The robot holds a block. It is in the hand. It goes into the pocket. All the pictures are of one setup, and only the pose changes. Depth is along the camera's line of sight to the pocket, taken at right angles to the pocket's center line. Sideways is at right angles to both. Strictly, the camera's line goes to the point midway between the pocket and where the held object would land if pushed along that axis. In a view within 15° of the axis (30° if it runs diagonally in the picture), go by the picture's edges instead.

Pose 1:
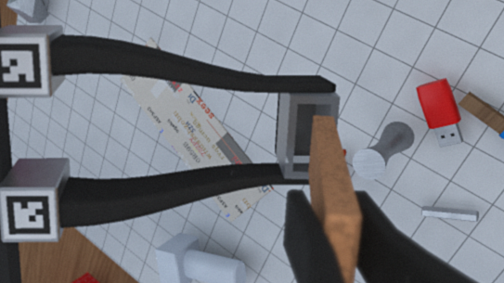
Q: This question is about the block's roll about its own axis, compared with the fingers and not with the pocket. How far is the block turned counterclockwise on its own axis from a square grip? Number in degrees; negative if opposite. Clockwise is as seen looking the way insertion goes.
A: 0

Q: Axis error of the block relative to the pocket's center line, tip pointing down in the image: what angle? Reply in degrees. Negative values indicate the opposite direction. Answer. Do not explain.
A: 0

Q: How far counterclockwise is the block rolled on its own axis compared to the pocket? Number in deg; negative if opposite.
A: 0

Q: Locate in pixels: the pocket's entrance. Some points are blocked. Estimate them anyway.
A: (311, 138)

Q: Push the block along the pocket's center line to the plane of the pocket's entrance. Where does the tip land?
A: (318, 140)

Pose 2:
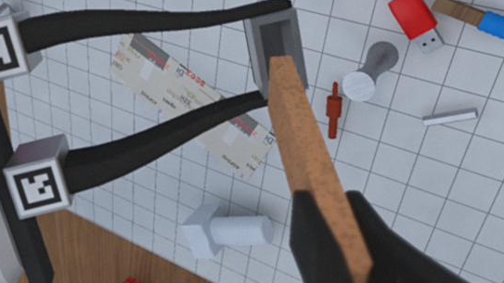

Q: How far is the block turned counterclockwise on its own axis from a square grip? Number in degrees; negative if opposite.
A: 4

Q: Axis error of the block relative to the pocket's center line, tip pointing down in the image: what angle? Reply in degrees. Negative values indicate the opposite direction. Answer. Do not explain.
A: -20

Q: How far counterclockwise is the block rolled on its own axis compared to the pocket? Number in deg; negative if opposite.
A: -9

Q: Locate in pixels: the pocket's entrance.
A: (280, 55)

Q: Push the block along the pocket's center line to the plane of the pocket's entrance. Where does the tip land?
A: (267, 67)

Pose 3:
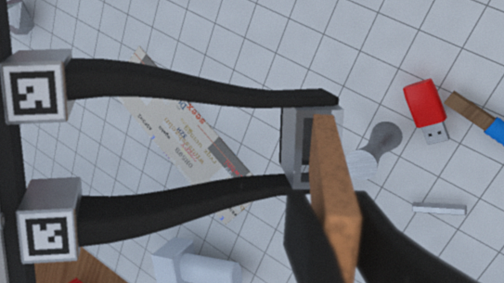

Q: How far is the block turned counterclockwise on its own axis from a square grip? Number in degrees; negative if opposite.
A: 0

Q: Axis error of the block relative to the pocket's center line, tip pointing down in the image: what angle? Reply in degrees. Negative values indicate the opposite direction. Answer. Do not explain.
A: 0

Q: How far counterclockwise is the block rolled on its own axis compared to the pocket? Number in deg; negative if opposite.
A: -2

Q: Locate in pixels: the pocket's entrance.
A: (317, 150)

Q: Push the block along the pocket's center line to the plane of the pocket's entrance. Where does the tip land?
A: (313, 133)

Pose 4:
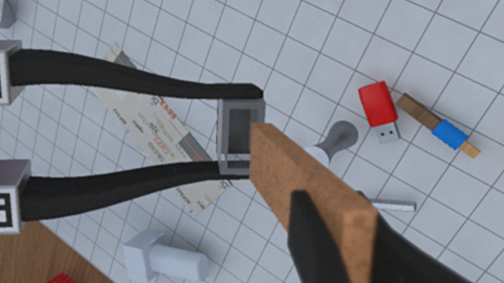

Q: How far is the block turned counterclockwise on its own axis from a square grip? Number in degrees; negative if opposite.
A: 0

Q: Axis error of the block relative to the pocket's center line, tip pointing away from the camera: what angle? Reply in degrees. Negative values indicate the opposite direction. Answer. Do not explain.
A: 1

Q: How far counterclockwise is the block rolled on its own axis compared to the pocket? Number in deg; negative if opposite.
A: 0

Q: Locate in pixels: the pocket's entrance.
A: (242, 139)

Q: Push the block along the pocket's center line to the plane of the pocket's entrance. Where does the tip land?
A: (249, 128)

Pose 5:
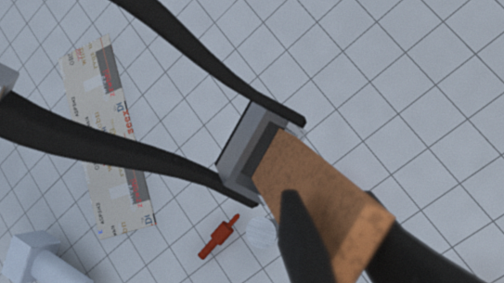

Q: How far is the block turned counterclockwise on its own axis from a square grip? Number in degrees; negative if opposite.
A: -27

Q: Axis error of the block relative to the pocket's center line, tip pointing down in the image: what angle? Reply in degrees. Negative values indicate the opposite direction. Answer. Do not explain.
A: 0

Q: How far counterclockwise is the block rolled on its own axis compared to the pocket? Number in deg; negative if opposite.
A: 1

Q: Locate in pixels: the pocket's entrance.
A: (265, 159)

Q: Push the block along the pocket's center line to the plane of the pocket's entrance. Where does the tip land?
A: (272, 156)

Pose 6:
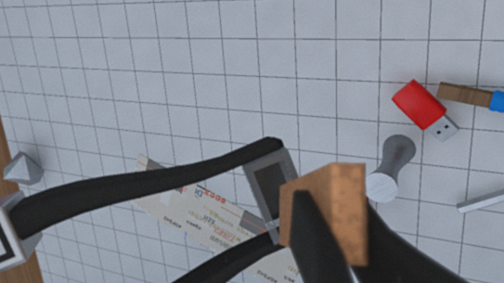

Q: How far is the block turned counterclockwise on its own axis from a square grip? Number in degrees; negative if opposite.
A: -1

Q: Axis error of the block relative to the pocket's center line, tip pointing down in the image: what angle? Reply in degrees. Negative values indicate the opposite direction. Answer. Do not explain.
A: 15

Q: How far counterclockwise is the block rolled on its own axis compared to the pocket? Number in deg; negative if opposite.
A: -24

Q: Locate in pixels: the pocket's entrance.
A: (281, 197)

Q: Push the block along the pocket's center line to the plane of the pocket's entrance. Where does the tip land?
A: (287, 213)

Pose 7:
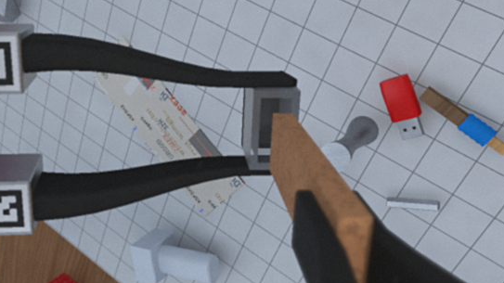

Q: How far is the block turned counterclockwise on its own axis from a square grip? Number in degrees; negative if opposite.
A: 0

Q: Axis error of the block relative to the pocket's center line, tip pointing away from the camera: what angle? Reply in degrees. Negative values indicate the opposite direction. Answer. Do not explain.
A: 0

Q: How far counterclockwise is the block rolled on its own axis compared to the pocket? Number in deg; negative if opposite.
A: 0

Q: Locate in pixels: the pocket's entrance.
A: (274, 131)

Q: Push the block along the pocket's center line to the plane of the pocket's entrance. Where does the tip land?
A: (274, 131)

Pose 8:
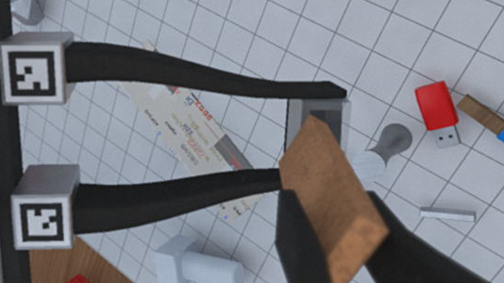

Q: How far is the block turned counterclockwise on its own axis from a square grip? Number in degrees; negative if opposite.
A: -28

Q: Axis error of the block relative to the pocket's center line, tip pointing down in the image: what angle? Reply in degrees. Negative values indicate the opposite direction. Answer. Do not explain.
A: 0

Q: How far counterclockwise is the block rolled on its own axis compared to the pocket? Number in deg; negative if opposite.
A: -28

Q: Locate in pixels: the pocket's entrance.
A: (323, 144)

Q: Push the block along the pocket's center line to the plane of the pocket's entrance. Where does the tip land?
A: (299, 138)
